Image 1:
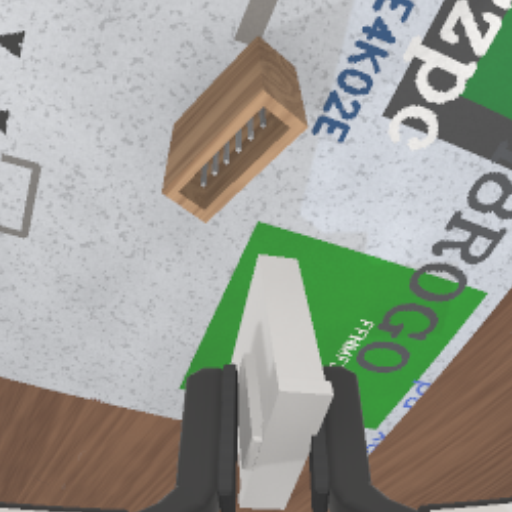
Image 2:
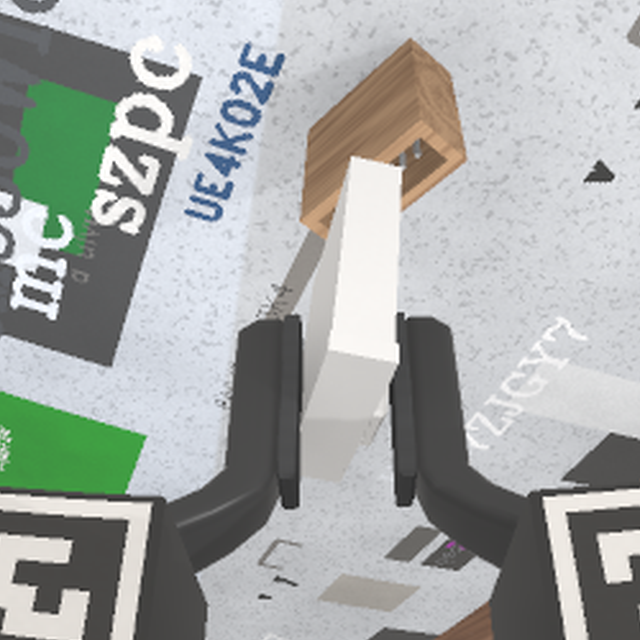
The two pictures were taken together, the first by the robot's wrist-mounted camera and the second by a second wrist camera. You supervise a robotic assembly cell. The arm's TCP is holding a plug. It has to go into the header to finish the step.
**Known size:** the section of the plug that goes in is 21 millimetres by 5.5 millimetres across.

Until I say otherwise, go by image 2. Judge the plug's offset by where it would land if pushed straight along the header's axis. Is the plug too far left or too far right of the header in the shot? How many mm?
Left, 4 mm

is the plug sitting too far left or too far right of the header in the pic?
too far left

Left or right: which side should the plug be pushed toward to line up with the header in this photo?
right

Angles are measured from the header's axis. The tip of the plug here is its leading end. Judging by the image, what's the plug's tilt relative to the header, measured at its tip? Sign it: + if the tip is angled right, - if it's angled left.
4°

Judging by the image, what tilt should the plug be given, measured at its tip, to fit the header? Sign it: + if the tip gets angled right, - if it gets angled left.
-4°

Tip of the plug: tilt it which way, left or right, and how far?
4° to the left

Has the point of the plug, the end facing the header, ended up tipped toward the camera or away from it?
Toward the camera

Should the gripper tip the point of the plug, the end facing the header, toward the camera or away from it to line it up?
Away from it

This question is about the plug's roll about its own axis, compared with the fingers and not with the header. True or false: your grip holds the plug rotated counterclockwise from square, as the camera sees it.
False

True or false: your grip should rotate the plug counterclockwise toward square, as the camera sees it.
True

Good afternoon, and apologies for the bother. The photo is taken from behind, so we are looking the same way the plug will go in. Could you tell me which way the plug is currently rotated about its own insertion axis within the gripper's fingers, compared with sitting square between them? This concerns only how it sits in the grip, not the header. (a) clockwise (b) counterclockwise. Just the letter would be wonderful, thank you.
a

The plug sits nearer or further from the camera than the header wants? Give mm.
Nearer, 13 mm.

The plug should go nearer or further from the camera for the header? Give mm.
Further, 13 mm.

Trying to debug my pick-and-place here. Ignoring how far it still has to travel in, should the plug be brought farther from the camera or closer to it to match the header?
Farther

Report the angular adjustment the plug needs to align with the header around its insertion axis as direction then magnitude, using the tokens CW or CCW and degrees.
CW 30
